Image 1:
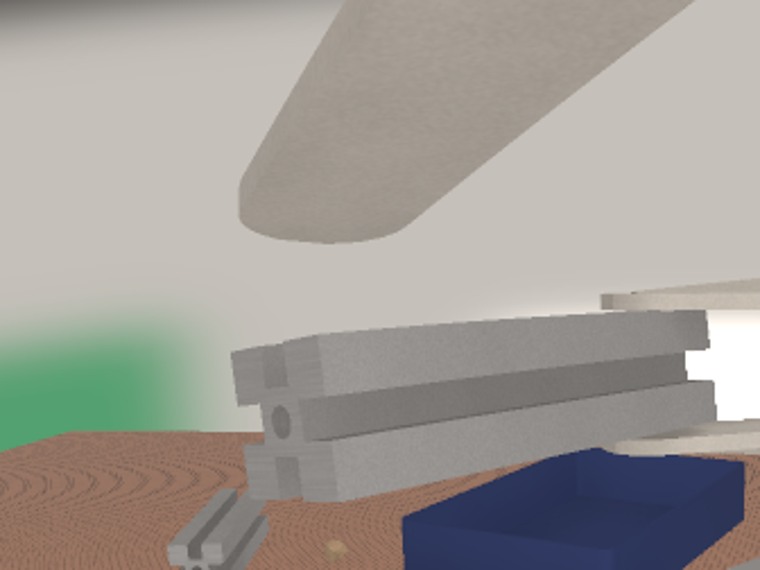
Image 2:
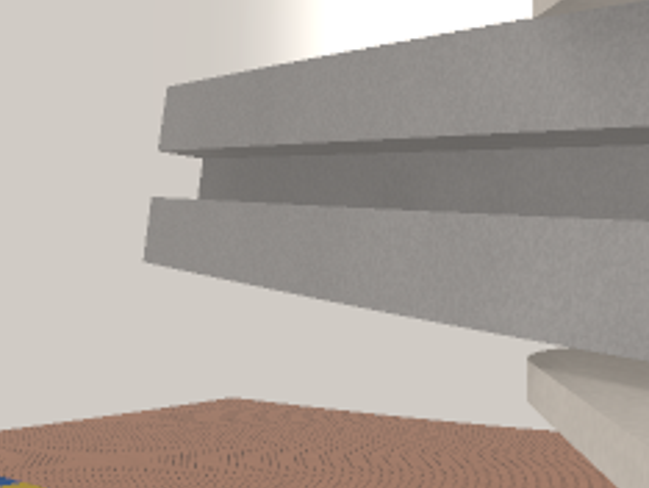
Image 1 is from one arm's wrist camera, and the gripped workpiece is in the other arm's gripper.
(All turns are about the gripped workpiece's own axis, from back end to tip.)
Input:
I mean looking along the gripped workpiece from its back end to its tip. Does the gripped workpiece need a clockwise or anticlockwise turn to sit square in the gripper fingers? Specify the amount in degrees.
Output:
Anticlockwise, 7°
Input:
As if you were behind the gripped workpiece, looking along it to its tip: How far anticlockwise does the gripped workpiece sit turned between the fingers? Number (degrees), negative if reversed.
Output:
-7
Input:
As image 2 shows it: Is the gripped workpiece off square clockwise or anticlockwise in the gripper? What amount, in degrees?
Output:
Clockwise, 7°
